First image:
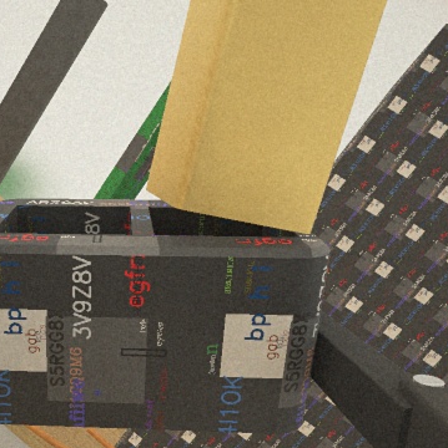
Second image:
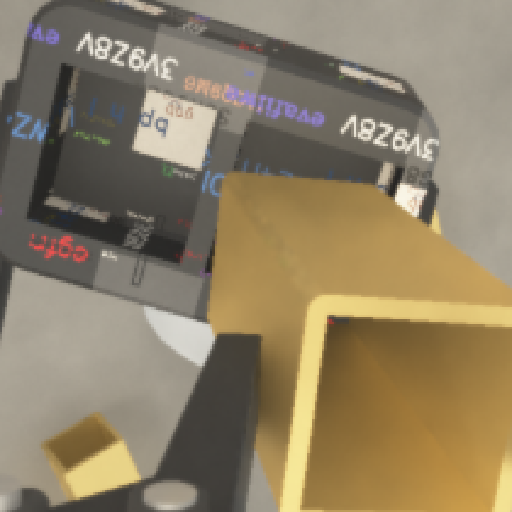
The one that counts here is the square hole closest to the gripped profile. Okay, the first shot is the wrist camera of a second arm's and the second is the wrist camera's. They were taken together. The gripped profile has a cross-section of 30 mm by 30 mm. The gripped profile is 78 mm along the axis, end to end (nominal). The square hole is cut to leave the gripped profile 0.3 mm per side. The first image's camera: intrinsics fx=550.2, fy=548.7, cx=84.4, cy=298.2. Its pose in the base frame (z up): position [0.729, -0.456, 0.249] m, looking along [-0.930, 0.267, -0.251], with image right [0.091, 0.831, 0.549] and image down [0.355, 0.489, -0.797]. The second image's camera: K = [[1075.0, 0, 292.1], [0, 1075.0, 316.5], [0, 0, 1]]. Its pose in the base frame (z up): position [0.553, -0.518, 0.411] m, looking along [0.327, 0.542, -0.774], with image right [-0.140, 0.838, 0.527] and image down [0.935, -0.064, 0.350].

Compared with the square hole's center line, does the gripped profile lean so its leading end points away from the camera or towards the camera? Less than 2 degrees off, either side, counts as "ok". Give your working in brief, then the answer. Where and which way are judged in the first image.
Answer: If it were straight, the gripped profile would be seen about 79° from end-on
It's seen about 85° from end-on
Its rear end leans 85 - 79 = 6° away from the camera, so its leading end points towards the camera
So: towards
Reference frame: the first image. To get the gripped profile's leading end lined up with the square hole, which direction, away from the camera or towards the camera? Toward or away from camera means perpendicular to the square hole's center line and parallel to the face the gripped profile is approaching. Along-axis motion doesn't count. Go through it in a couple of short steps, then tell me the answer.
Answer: The first image: leading end at (221, 210), square hole at (215, 220)
The second image: leading end at (293, 256), square hole at (302, 221)
Let g be the gap along the axis, d the offset away from the first image's camera, and s the offset to the right in the first image
s ≈ 1.1 mm
In the first image it looks 2.4 mm out along the axis: 0.98 g + 0.22 d = 2.4
In the second image it looks 6.7 mm out along the axis: 0.24 g - 0.89 d + 0.39 s = 6.7
Solving: g = 3.8 mm, d = -6.0 mm
So: away
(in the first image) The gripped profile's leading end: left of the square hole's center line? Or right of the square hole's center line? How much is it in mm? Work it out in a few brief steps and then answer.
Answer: Leading end at (221, 210), square hole at (215, 220)
Gap along the axis ≈ 3.7 mm
Pushed straight in, it lands at (219, 226)
Its miss has a component of 4.9 px right
Scale that way ≈ 4.39 px/mm
Offset = 4.9 / 4.39 = 1.1 mm
So: right, 1.1 mm
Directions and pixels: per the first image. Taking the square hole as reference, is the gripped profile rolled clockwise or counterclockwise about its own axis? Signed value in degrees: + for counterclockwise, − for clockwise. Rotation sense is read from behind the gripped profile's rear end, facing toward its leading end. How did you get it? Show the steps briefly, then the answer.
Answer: Across its leading end, its midline runs from (158, 197) to (281, 222)
Matched to the square hole, that would run from (156, 196) to (285, 223)
So it's rolled about 10° counterclockwise
So: 10
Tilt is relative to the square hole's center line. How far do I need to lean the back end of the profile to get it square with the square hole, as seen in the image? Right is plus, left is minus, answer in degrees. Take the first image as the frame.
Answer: -10°
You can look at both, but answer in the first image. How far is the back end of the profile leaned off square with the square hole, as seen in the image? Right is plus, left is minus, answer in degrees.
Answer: 10°
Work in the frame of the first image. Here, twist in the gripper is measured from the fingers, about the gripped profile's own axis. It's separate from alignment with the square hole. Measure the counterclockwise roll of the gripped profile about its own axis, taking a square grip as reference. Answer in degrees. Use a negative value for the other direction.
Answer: -5
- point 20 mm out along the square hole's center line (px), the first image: (222, 133)
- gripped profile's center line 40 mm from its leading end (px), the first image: (274, 19)
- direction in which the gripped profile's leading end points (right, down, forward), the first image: [-0.20, 0.94, 0.29]
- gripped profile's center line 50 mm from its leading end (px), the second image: (358, 344)
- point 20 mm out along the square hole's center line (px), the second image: (300, 249)
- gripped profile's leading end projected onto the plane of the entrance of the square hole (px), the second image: (293, 250)
